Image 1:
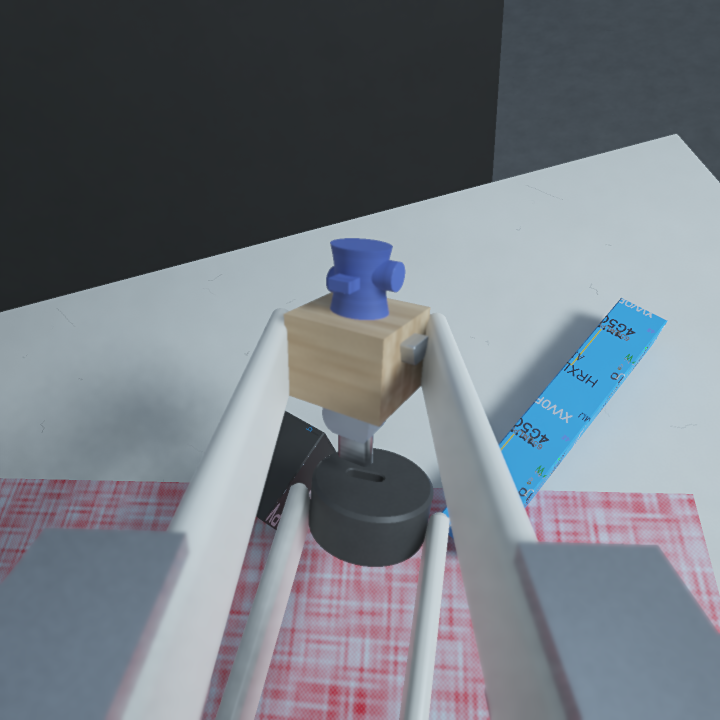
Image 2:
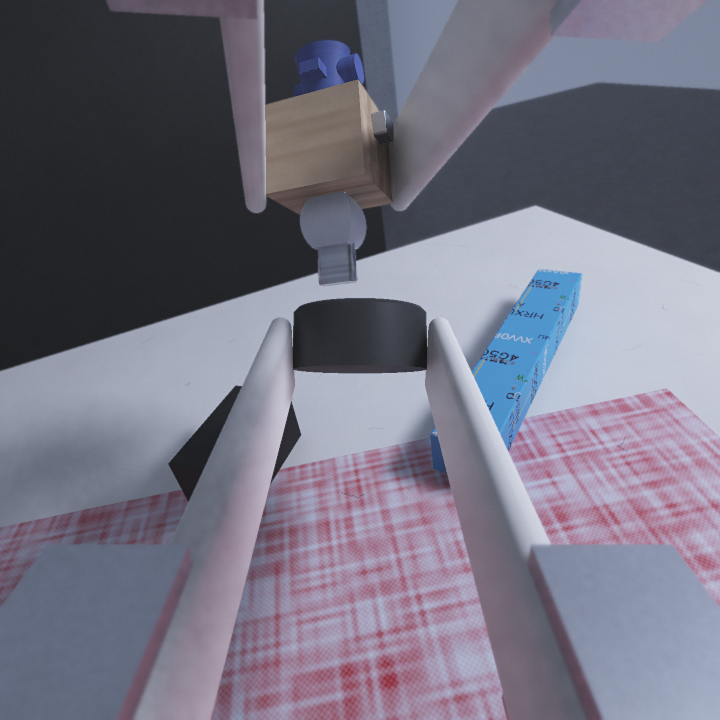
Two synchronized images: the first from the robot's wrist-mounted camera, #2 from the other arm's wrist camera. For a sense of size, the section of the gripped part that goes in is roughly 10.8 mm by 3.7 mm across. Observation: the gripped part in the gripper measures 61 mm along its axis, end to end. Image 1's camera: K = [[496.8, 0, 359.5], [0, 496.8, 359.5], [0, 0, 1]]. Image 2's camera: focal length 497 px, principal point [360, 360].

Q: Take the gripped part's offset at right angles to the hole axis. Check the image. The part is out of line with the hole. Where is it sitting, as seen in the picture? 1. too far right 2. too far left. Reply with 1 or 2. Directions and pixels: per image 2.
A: 2
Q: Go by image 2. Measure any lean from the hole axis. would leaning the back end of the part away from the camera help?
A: yes
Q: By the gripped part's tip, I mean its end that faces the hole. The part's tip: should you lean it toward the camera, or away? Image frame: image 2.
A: toward
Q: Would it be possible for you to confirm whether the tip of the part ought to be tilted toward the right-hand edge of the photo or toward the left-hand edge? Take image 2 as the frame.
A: It ought to be tilted toward the left-hand edge.
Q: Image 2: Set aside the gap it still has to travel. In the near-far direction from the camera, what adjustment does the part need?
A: Move it farther from the camera.
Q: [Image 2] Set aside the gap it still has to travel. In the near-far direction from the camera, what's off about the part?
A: It's too near the camera.
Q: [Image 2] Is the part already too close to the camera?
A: Yes
